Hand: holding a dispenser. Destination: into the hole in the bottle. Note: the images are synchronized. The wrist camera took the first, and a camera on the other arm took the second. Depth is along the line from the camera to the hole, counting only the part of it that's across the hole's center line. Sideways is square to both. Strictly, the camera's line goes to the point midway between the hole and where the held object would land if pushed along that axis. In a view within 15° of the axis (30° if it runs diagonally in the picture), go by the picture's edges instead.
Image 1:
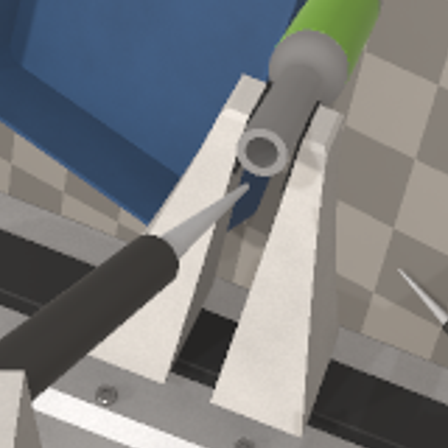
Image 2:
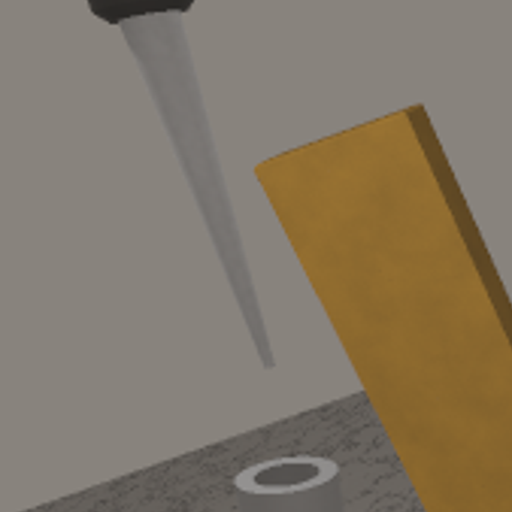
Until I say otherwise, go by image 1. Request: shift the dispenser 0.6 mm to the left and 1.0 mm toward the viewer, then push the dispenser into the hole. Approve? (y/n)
No. Tilt the dispenser's tail end 11 degrees to the right, pivoting on its tip. Then make that move, and slide it straight in.
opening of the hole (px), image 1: x=261, y=152
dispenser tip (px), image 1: x=246, y=186
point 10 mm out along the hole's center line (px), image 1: x=248, y=176
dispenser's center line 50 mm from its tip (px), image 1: x=93, y=308
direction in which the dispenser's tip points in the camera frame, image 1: [0.32, -0.37, 0.88]
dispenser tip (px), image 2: x=270, y=367
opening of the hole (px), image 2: x=287, y=474
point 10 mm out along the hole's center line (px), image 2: x=272, y=379
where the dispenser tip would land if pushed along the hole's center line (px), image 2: x=287, y=478
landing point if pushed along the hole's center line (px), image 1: x=262, y=158
